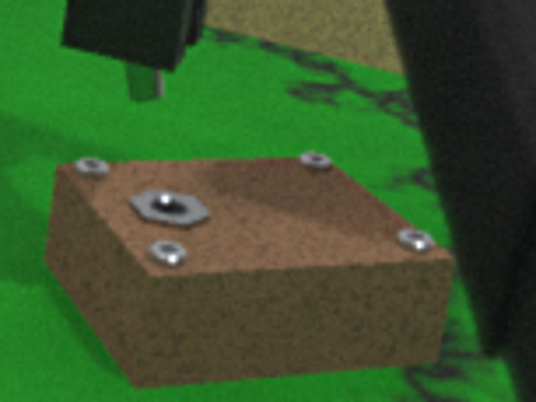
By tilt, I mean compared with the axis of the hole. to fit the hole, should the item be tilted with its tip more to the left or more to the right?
left
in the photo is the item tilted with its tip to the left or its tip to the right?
right
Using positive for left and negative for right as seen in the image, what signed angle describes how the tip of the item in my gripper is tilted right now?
-15°
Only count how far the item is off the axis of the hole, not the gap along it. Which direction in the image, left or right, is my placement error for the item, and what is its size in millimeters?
Left, 7.1 mm
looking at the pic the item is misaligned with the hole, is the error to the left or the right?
to the left
